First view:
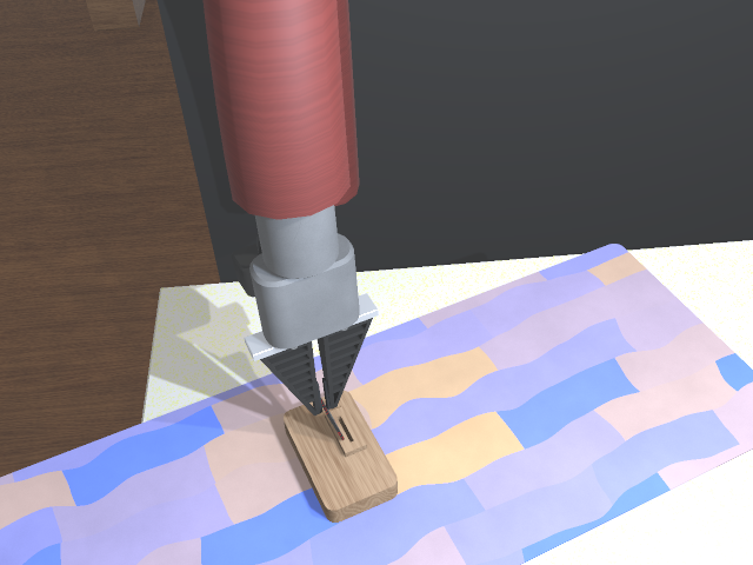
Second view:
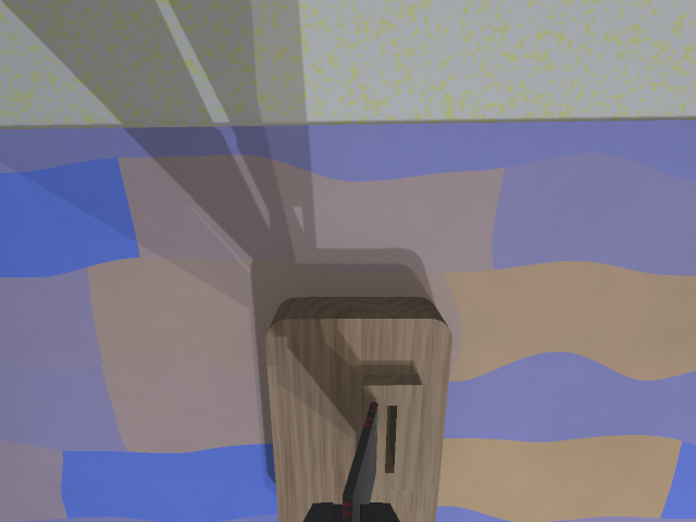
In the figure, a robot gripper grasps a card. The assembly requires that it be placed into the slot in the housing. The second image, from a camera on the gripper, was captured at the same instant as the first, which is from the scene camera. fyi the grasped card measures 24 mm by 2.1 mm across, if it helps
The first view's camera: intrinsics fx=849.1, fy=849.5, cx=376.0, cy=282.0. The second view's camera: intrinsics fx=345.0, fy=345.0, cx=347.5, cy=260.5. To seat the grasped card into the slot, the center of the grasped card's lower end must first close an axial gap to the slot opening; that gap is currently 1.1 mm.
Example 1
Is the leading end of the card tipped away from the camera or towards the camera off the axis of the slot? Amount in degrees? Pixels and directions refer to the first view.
1° away

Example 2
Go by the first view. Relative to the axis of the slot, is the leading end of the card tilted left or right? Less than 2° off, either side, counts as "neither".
Right

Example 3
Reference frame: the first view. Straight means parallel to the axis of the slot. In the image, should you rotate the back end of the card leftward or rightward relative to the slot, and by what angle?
Rightward, 15°

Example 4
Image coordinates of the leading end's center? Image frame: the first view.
(337, 428)

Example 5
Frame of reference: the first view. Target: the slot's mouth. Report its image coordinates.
(345, 428)

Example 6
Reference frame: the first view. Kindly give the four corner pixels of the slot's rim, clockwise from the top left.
(336, 417), (340, 415), (354, 440), (350, 442)

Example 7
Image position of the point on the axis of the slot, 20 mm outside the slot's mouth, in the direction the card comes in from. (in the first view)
(343, 412)

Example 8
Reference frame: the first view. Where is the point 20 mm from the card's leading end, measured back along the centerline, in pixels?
(328, 413)

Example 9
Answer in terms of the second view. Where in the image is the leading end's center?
(373, 437)

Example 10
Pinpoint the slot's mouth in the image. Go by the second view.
(390, 440)

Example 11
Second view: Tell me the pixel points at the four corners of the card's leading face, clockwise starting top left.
(371, 401), (378, 402), (376, 472), (369, 471)

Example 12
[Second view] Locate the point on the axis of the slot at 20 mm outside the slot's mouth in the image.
(401, 503)

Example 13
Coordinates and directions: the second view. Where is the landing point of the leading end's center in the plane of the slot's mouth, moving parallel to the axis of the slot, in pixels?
(373, 435)

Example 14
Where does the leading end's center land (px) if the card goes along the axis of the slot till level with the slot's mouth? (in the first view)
(337, 429)

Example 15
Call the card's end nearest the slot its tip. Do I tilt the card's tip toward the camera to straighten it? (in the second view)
Yes.

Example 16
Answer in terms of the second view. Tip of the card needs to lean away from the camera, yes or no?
No
